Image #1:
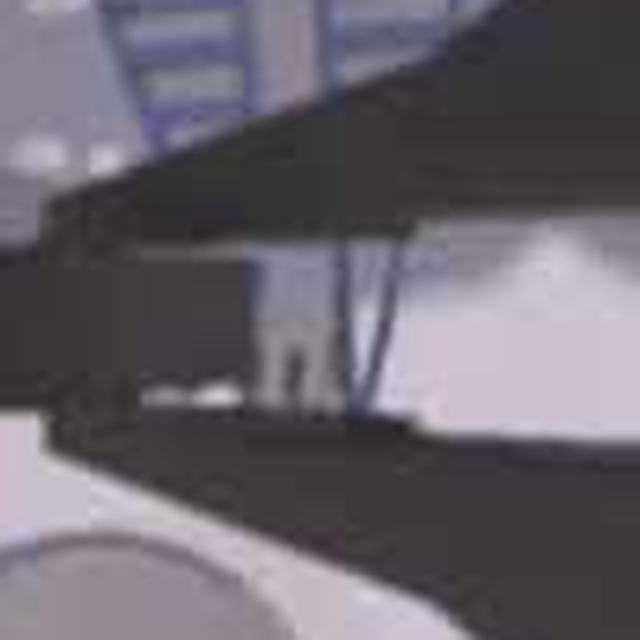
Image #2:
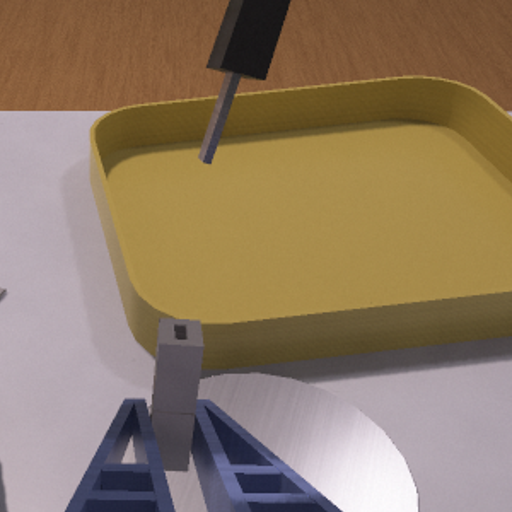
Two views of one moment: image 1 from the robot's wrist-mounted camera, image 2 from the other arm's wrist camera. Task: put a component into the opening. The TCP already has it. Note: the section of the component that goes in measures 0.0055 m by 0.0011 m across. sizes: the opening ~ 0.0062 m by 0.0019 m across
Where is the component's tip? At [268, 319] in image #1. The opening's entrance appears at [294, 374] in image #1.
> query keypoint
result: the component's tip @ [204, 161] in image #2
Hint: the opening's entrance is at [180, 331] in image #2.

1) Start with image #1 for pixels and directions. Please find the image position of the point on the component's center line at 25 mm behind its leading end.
[175, 323]
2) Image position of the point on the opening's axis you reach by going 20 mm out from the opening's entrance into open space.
[275, 376]
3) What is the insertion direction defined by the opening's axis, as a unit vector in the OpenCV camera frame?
[0.29, 0.02, 0.96]
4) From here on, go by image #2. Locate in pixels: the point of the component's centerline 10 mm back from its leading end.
[230, 82]
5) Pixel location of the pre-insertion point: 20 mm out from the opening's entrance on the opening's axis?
[193, 207]
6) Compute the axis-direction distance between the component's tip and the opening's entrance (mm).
27.5
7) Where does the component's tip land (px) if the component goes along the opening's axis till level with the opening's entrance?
[183, 346]
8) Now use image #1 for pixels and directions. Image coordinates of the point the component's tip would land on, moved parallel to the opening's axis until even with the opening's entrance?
[294, 324]
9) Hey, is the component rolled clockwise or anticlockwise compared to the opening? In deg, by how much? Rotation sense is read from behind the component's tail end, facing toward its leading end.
Unclear from this view: probably between 16.0 degrees clockwise and 15.0 degrees anticlockwise. I'd look again from closer, or from another side.
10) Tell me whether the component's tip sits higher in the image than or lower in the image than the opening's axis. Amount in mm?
5.9 mm higher
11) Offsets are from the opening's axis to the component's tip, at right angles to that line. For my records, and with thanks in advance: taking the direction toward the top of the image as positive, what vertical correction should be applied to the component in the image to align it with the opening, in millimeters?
-5.9 mm
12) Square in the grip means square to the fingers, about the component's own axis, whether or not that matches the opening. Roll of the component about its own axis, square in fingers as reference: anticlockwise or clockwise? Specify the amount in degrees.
Unclear from this view: somewhere between 13.0 degrees clockwise and 18.0 degrees anticlockwise. A closer look or another angle would help.
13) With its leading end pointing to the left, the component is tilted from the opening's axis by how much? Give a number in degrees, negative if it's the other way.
-13.5
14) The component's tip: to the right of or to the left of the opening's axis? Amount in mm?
0.1 mm right
